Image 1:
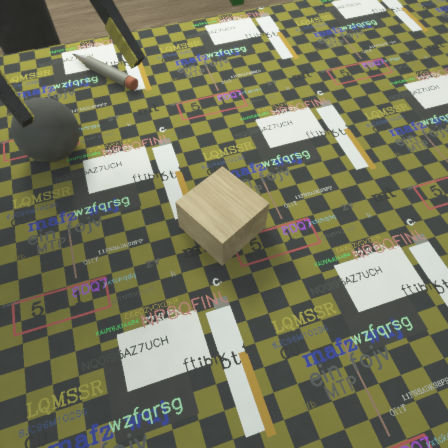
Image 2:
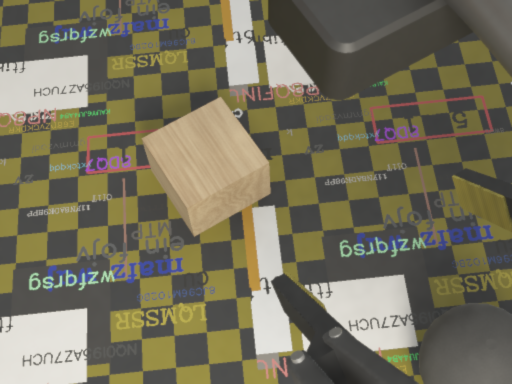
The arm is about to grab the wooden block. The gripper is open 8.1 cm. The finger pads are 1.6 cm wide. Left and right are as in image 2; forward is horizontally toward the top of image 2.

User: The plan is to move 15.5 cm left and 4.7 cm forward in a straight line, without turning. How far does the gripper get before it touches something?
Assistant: All the way
